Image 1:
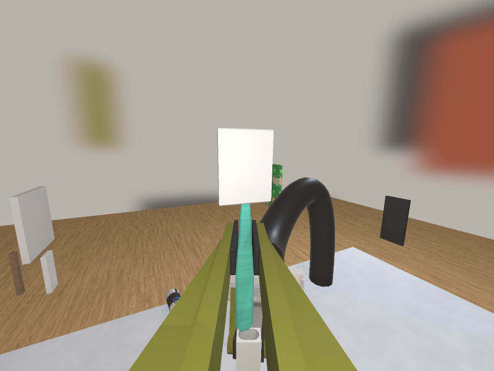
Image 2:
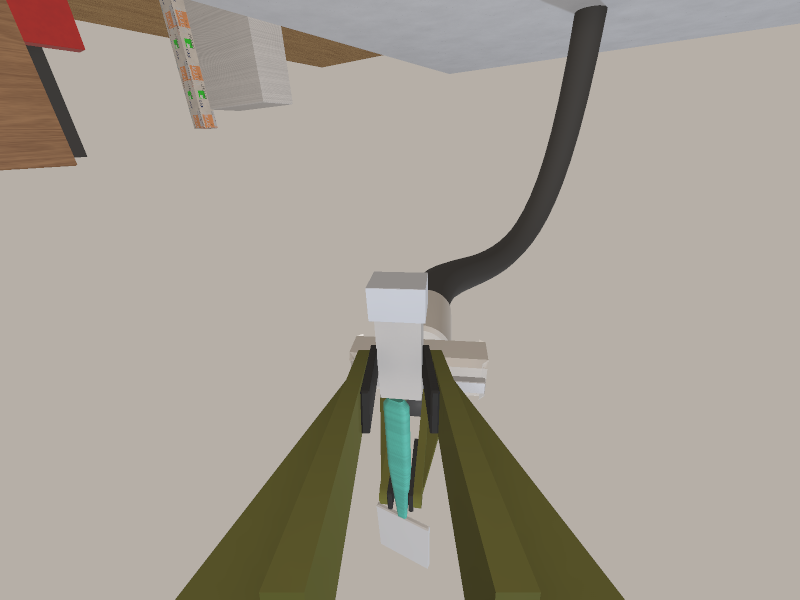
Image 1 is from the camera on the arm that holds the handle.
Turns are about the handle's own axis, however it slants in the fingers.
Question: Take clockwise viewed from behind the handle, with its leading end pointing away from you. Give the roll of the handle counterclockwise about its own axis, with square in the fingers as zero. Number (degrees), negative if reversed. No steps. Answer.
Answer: 18
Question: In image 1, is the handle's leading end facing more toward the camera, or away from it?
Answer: Away
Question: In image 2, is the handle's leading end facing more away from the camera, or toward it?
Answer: Toward
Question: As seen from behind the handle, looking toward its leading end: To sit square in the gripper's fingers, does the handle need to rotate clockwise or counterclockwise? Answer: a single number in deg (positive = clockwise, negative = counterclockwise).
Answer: 18
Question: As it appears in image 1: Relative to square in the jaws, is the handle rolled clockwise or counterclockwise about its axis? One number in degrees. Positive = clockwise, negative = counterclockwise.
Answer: -18
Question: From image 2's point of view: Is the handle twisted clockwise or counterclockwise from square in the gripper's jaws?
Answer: Clockwise
